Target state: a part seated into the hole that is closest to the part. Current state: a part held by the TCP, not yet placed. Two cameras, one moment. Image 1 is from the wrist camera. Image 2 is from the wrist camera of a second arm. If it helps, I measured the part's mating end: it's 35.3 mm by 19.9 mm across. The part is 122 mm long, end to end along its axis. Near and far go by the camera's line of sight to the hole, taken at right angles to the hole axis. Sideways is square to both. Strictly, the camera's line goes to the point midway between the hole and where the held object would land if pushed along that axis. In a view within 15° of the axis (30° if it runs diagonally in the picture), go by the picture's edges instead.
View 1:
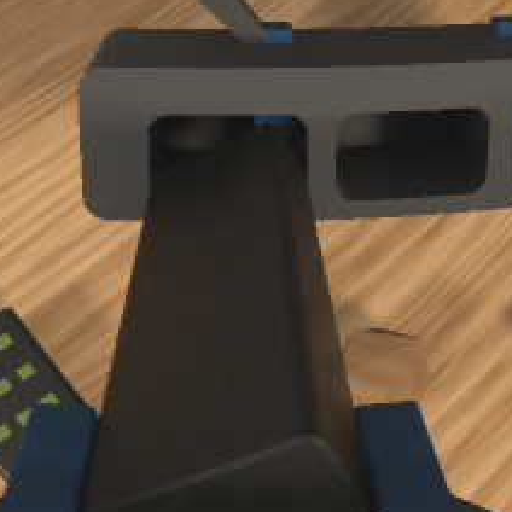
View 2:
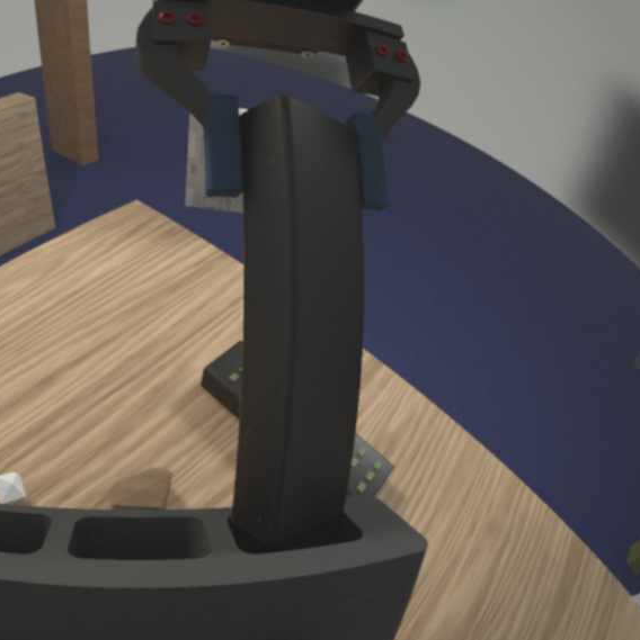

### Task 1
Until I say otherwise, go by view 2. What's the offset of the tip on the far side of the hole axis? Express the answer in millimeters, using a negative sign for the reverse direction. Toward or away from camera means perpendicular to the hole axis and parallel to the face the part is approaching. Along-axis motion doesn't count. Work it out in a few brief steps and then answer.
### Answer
View 2: tip at [289, 518], hole at [295, 527]
View 1: tip at [228, 180], hole at [228, 160]
Let g be the gap along the axis, d the offset away from view 2's camera, and s the offset to the right in view 2
s ≈ -2.2 mm
In view 2 it looks 2.8 mm out along the axis: 0.87 g + 0.49 d = 2.8
In view 1 it looks 5.1 mm out along the axis: 0.36 g + 0.85 d - 0.38 s = 5.1
Solving: g = 0.5 mm, d = 4.8 mm
Answer: +4.8
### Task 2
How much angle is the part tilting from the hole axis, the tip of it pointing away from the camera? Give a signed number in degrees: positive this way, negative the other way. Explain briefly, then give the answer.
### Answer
If it were straight, the part would be seen about 62° from end-on
It's seen about 63° from end-on
Its rear end leans 63 - 62 = 1° farther from the camera, so its tip points closer to the camera
Answer: -1
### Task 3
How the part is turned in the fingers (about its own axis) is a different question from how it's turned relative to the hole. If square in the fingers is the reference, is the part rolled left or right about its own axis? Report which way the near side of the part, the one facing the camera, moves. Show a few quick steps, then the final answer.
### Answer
Across its tip, its midline runs from [269, 508] to [311, 529]
Square in the fingers, that would run from [280, 506] to [299, 532]
So it's rolled about 28° right
Answer: Right
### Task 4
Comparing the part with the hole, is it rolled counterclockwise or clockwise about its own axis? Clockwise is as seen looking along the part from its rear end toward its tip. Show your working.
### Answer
Across its tip, its midline runs from [269, 508] to [311, 529]
Matched to the hole, that would run from [280, 506] to [299, 532]
So it's rolled about 28° counterclockwise
Answer: Counterclockwise
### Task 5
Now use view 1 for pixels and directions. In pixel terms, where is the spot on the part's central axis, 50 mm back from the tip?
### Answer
[227, 275]
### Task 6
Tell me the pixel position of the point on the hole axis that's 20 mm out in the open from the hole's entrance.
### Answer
[229, 190]
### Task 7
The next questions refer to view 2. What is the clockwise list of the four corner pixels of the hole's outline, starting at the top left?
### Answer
[224, 514], [336, 504], [369, 538], [240, 555]
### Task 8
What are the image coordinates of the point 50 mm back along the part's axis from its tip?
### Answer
[305, 360]
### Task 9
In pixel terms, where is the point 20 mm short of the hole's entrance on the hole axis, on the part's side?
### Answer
[303, 468]
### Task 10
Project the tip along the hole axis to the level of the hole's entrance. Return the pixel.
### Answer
[289, 520]
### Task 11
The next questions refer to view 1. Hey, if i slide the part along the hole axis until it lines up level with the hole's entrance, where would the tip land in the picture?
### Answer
[228, 179]
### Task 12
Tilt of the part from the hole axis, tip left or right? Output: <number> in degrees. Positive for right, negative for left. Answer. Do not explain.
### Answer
+1
